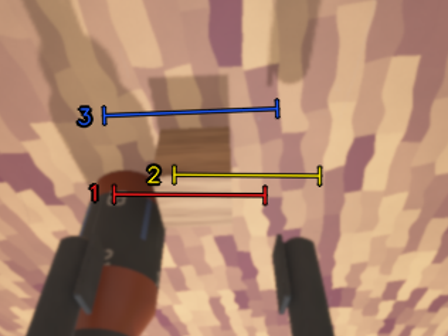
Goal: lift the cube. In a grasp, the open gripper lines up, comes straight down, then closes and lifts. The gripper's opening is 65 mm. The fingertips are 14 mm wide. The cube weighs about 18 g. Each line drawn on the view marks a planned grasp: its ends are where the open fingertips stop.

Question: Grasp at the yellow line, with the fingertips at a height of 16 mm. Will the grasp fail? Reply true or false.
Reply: true
